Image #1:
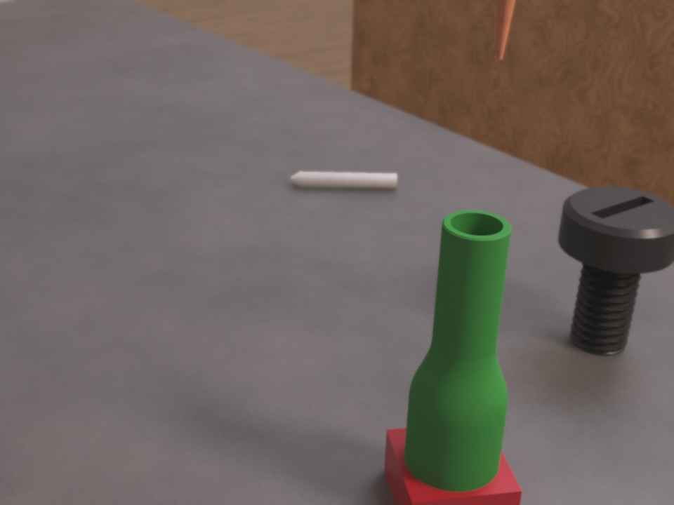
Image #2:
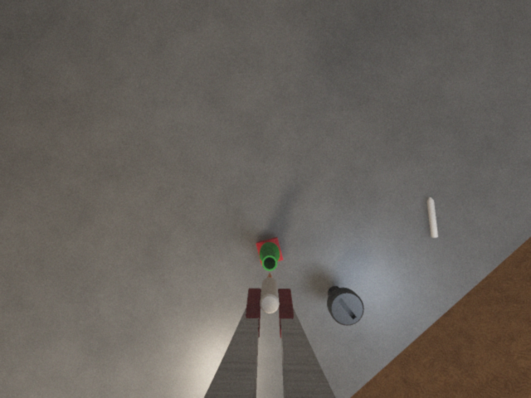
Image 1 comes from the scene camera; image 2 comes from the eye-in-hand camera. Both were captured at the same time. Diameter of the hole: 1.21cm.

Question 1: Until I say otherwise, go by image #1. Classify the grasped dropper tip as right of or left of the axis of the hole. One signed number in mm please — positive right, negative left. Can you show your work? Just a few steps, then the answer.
Tip at x=498, y=58, hole at x=476, y=224
Gap along the axis ≈ 38.5 mm
Pushed straight in, it lands at x=480, y=224
Its miss has a component of 3.8 px right
Scale that way ≈ 4.42 px/mm
Offset = 3.8 / 4.42 = 0.9 mm
Final answer: 0.9
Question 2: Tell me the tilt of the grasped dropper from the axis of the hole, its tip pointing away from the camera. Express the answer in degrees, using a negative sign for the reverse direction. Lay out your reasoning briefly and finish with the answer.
If it were straight, the grasped dropper would be seen about 75° from end-on
It's seen about 75° from end-on
Its back end leans 75 - 75 = 0°
Final answer: 0
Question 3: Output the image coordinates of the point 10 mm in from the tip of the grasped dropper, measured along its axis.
x=504, y=10
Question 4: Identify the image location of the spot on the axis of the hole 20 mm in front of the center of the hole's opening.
x=485, y=141
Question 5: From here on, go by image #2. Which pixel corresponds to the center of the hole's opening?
x=269, y=263
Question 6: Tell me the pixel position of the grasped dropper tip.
x=269, y=273
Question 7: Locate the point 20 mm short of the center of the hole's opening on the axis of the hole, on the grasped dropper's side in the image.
x=269, y=267
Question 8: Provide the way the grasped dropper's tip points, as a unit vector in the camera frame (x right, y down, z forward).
[0.05, 0.04, 1.00]
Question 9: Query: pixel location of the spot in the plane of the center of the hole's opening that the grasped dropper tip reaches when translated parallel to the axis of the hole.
x=269, y=264
